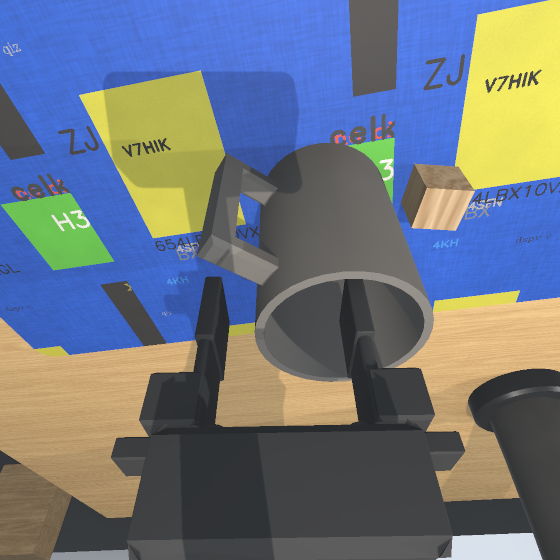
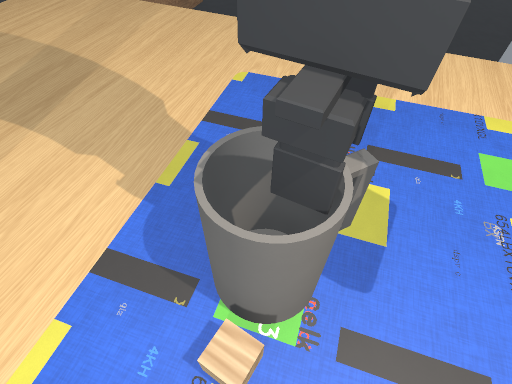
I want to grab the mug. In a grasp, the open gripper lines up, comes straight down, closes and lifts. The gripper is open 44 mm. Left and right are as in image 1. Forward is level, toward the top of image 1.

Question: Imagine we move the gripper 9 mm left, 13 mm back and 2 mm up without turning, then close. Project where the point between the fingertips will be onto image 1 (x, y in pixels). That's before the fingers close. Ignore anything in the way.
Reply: [261, 325]

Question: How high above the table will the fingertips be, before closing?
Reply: 90 mm

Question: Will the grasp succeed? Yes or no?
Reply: Yes

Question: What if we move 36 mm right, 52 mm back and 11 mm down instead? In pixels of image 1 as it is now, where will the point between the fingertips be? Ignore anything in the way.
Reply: [355, 353]

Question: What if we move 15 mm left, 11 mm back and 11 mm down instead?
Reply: [248, 297]

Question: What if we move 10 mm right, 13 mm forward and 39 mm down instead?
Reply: [305, 212]

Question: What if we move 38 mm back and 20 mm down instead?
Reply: [282, 322]

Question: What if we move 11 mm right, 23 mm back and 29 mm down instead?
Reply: [306, 287]

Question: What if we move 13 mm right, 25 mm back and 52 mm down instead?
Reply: [307, 258]

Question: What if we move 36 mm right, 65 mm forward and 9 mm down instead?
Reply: [412, 118]

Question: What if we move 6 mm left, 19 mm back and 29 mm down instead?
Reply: [270, 282]
